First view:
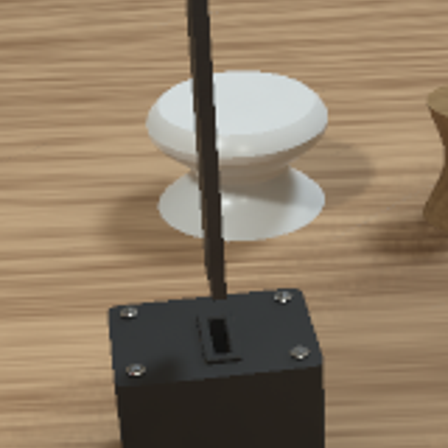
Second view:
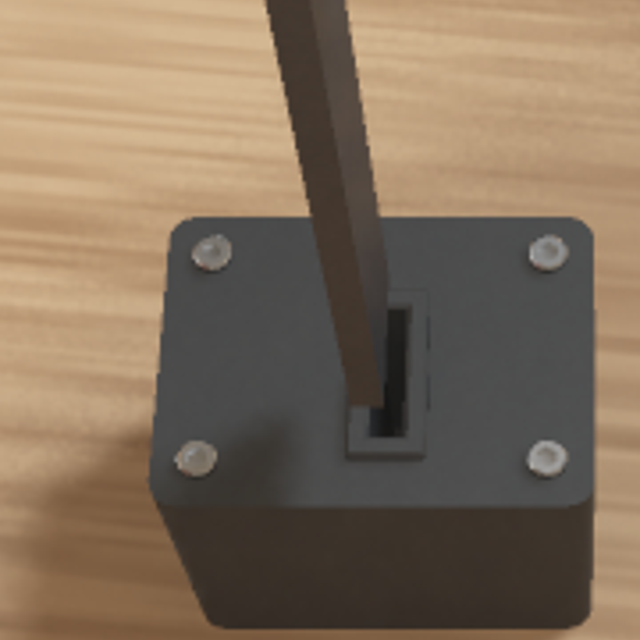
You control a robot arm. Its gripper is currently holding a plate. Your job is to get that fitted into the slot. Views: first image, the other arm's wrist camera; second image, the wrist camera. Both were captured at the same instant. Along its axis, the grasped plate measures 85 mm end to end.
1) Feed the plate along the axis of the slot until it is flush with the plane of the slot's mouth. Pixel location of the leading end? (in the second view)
[383, 412]

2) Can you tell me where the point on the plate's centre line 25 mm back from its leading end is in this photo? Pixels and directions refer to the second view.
[349, 223]

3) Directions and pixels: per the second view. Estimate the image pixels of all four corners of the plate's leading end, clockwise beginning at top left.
[357, 275], [389, 275], [384, 407], [351, 407]

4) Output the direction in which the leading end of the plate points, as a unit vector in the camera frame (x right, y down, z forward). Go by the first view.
[0.03, 0.81, 0.59]

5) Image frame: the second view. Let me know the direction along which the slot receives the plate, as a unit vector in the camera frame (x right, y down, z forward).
[0.00, 0.42, 0.91]

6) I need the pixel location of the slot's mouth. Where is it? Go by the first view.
[218, 334]

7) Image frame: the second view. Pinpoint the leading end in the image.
[370, 340]

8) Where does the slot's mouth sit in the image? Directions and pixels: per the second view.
[387, 370]

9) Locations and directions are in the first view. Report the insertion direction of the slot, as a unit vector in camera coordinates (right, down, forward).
[0.03, 0.81, 0.59]

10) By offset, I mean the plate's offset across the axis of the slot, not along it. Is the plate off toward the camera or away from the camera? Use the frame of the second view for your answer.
toward the camera

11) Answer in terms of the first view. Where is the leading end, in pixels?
[215, 283]

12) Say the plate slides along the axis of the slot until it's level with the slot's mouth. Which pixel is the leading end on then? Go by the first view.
[220, 346]

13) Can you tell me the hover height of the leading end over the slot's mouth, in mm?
18

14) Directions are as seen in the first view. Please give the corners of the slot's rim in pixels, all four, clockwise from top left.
[207, 318], [223, 316], [230, 351], [214, 353]

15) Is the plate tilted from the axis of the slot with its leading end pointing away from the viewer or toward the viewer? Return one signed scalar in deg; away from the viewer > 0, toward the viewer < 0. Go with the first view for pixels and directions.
0
